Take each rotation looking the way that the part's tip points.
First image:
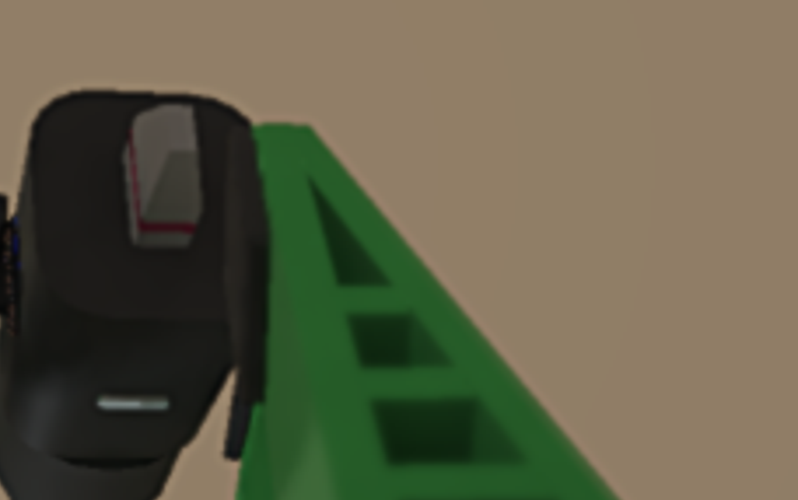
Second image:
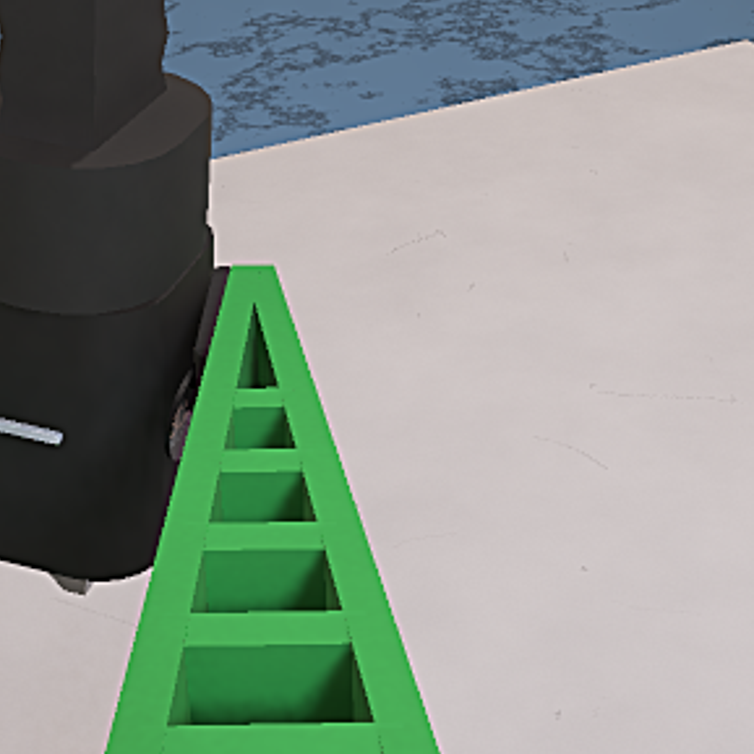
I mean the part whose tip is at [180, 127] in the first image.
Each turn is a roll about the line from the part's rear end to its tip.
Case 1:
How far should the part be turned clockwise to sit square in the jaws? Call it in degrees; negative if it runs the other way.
-14
